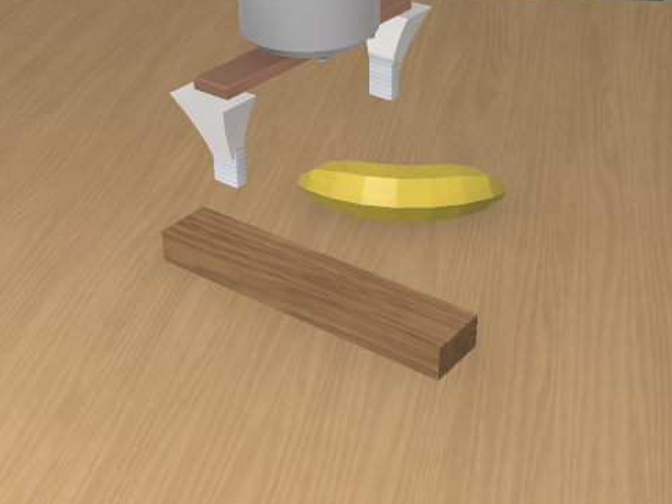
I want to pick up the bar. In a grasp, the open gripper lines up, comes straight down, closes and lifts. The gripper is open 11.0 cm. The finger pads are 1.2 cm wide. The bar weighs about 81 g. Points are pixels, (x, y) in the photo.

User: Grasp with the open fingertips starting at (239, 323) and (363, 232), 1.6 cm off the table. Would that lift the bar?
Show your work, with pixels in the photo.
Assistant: Way in: clear.
The fingers overlap it by 0.4 cm from their tips.
Width at the pads: 3.5 cm
Once gripped, the pads press on it head-on.
Weight: about 81 g
Center of mass: (309, 285), 0.2 cm horizontally from the middle of where it's gripped
The pads can hold that.
Answer: Yes.
